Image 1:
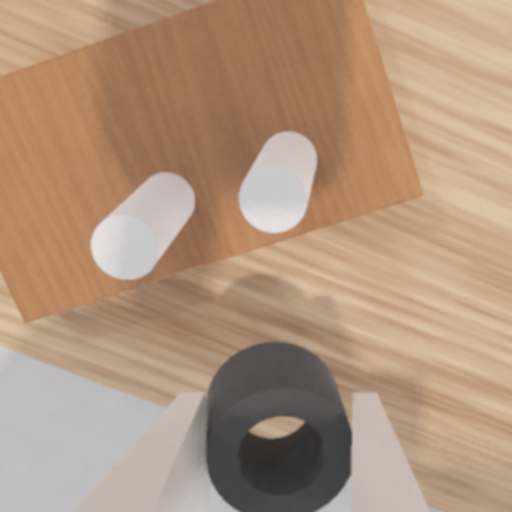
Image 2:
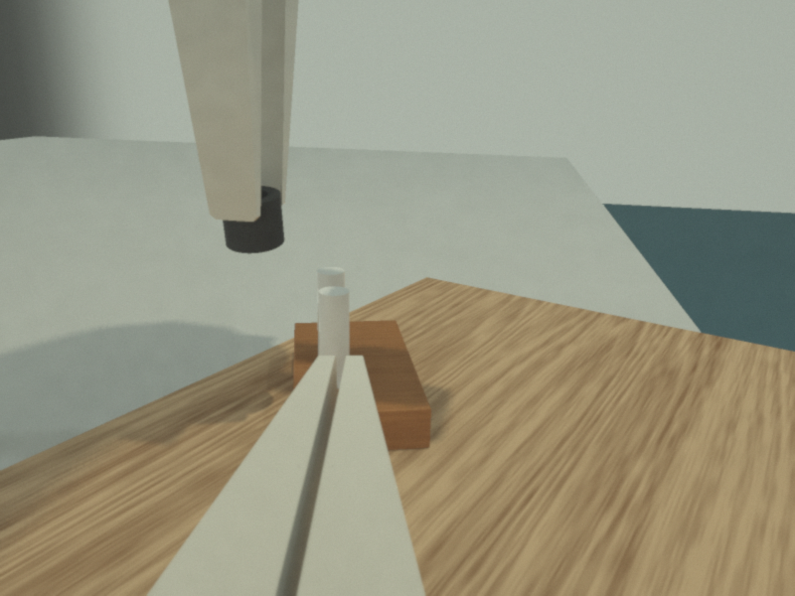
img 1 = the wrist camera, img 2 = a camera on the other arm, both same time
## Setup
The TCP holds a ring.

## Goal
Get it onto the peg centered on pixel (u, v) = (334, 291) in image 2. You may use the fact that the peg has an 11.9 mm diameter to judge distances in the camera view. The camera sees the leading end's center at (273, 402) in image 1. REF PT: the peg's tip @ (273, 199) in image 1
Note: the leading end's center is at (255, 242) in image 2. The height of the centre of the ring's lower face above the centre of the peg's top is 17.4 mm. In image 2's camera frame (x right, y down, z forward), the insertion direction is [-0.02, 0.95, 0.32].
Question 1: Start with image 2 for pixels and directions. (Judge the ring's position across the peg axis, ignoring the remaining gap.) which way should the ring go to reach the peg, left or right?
right
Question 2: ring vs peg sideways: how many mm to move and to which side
29 mm, right
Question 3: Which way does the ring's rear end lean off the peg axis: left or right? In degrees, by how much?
3 degrees left
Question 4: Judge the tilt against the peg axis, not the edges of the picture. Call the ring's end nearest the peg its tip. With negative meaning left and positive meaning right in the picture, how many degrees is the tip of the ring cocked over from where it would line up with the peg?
3°
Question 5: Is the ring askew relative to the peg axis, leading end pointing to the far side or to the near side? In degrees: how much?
8 degrees to the far side
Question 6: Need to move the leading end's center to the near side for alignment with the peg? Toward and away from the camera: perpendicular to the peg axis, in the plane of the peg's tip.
yes
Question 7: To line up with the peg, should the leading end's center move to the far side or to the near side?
near side
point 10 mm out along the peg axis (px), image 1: (267, 212)
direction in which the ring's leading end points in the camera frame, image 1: [-0.15, -0.33, 0.93]
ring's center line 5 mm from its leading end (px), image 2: (254, 230)
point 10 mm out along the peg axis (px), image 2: (333, 266)
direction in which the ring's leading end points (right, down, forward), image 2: [0.00, 0.89, 0.46]
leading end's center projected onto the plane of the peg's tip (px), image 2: (257, 285)
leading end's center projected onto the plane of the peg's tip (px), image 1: (281, 362)
